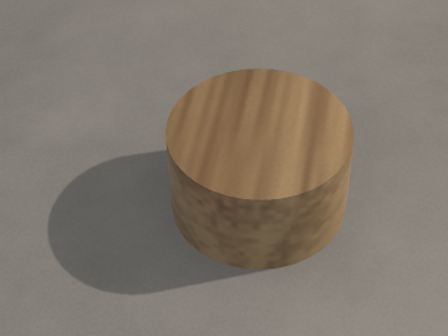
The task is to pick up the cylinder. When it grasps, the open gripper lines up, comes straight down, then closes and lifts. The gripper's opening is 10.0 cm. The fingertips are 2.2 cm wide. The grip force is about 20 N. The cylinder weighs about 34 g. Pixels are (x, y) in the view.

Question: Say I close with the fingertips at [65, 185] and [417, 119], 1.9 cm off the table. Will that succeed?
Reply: Yes
